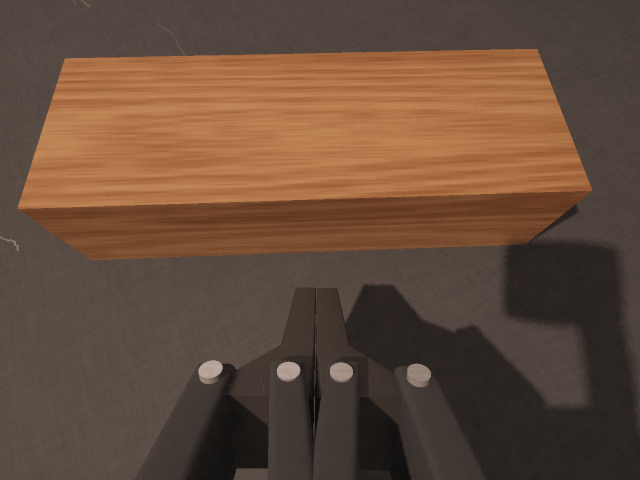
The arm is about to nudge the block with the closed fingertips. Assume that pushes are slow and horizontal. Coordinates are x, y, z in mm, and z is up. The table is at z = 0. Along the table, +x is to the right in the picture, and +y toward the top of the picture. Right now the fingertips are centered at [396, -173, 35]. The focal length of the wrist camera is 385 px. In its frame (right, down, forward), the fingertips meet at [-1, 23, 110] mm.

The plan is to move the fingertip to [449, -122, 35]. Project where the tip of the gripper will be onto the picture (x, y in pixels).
[471, 172]

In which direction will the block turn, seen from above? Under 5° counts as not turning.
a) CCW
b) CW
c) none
a
